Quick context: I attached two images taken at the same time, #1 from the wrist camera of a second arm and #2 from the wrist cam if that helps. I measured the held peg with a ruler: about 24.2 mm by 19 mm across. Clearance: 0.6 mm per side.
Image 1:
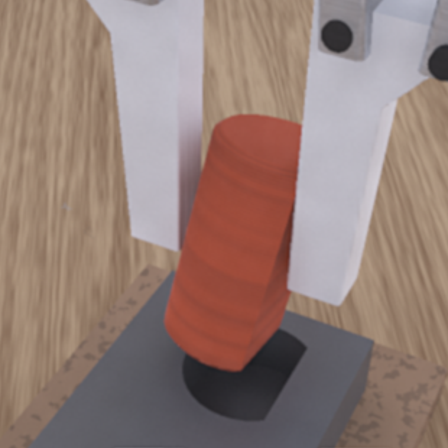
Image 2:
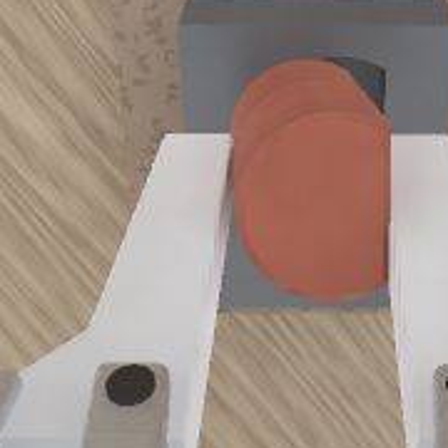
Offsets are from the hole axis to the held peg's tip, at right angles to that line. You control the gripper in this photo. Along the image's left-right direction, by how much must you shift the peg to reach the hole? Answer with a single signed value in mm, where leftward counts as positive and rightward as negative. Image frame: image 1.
-4.7 mm

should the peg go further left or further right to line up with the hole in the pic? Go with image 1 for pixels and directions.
further right

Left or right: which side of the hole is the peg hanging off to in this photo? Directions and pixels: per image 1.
left

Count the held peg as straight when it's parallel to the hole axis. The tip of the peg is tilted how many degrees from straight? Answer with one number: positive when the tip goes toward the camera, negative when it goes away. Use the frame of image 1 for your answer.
+12.8°

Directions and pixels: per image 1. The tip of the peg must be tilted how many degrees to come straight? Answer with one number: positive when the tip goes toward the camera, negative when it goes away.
-12.8°

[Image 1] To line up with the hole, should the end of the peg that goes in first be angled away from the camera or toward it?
away

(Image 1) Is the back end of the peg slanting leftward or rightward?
It slants rightward.

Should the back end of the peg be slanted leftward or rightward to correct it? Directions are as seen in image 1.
It should be slanted leftward.

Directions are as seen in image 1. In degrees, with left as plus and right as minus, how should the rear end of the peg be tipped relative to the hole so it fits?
+12.1°

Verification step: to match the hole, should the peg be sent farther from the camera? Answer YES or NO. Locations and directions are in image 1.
NO
